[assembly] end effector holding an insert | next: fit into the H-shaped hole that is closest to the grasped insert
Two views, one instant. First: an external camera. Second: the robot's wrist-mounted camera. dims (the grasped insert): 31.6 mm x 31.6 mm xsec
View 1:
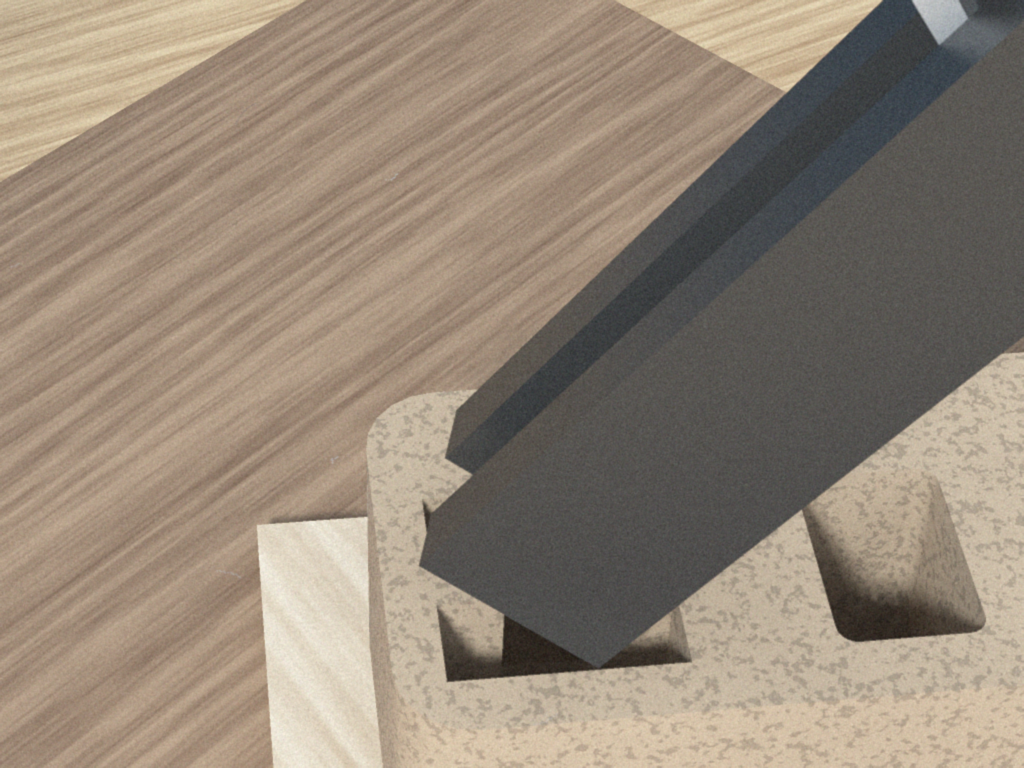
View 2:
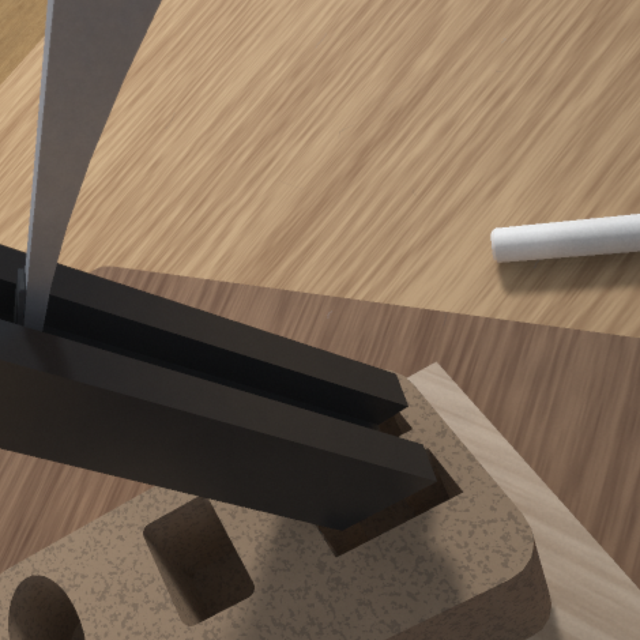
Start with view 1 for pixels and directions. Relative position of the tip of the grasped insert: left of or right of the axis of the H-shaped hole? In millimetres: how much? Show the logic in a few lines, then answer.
Leading end at (526, 536), H-shaped hole at (553, 578)
Gap along the axis ≈ 8.7 mm
Pushed straight in, it lands at (523, 575)
Its miss has a component of 29.2 px left
Scale that way ≈ 6.65 px/mm
Offset = 29.2 / 6.65 = 4.4 mm
So: 4.4 mm left
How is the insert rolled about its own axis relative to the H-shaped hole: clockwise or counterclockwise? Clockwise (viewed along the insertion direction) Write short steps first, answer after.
Across its leading end, its midline runs from (438, 485) to (611, 586)
Matched to the H-shaped hole, that would run from (436, 509) to (611, 563)
So it's rolled about 16° clockwise
So: clockwise
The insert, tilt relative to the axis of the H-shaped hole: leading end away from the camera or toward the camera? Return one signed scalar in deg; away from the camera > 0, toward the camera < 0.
+3
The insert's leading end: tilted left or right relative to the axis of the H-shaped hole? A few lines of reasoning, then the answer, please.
Leading end at (526, 536)
50 mm back along its center line: (735, 354)
If it were straight, that would be at (539, 286)
The difference has a component of 200.8 px right
At about 7.48 px/mm, that's 200.8 / 7.48 = 26.8 mm
Its upper end leans asin(26.8 / 50) = 32° that way, so its leading end points left
So: left
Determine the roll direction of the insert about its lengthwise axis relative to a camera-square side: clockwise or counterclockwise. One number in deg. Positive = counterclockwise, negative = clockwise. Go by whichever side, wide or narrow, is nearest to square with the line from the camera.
+27
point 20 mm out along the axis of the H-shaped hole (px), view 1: (559, 487)
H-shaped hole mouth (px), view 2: (359, 470)
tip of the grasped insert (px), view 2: (369, 452)
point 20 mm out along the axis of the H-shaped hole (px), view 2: (342, 439)
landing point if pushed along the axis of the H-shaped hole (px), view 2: (376, 466)
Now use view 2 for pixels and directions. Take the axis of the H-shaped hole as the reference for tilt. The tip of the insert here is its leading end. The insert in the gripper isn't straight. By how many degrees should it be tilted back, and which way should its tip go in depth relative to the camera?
6°, tip away from the camera
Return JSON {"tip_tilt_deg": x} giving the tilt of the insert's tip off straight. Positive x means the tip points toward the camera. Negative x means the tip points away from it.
{"tip_tilt_deg": 6}
